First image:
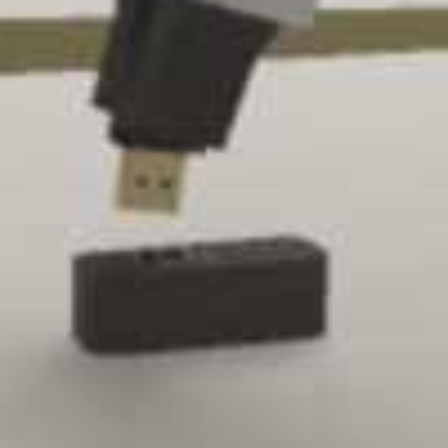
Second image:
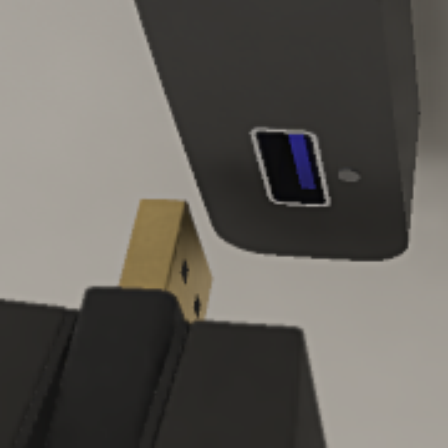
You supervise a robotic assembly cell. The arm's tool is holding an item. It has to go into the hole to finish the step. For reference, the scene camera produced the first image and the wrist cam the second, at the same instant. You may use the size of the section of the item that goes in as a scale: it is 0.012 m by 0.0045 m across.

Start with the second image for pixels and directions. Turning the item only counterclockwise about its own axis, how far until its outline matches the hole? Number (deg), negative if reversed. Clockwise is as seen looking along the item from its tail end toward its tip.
-2.4

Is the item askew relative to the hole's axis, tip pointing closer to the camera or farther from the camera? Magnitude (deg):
Farther, 9.9 deg

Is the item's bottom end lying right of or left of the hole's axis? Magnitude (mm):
Left, 9.3 mm

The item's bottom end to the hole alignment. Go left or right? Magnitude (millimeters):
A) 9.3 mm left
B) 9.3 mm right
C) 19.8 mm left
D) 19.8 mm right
B

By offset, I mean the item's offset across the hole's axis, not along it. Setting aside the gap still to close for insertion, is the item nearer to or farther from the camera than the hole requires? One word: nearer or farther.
farther

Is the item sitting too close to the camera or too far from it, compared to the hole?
Too far

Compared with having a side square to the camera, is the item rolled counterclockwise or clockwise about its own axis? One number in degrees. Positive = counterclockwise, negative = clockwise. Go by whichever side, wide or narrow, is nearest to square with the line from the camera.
20.0
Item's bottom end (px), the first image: (145, 209)
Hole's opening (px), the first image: (171, 257)
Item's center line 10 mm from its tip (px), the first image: (153, 158)
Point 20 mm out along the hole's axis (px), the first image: (171, 152)
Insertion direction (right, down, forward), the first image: [0.04, 0.93, 0.36]
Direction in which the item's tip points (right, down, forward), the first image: [-0.13, 0.93, 0.35]
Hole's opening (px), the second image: (291, 169)
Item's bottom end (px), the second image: (177, 239)
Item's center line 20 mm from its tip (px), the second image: (138, 422)
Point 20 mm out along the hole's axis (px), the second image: (263, 365)
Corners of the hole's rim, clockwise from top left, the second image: (254, 130), (311, 133), (326, 204), (273, 201)
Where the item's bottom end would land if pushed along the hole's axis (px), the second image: (190, 173)
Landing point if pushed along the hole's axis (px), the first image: (145, 246)

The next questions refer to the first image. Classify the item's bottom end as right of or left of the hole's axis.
Left

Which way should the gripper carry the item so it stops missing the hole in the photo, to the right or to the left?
It should carry it to the right.
